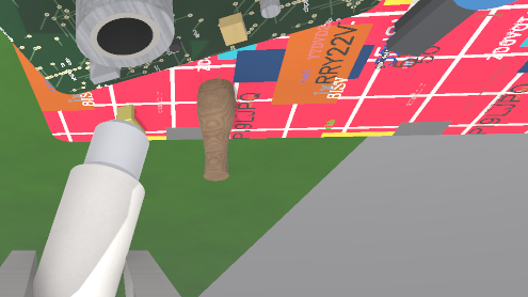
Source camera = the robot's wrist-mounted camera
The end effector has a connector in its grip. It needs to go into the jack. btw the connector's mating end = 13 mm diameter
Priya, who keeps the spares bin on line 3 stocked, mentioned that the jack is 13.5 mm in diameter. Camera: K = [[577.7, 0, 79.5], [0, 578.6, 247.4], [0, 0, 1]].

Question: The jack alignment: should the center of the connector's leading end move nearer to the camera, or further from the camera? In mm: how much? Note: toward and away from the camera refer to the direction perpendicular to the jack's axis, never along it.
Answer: 2.0 mm nearer
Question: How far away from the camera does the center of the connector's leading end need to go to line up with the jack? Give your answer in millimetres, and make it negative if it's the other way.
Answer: -2.0
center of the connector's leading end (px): (124, 130)
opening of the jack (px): (124, 37)
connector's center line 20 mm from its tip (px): (99, 207)
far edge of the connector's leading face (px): (124, 140)
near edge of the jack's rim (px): (124, 17)
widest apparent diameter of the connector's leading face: 39 px
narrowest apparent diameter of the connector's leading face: 20 px
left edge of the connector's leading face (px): (105, 126)
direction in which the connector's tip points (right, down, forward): [0.29, -0.91, 0.30]
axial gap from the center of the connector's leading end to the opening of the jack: 24.2 mm
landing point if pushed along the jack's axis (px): (120, 42)
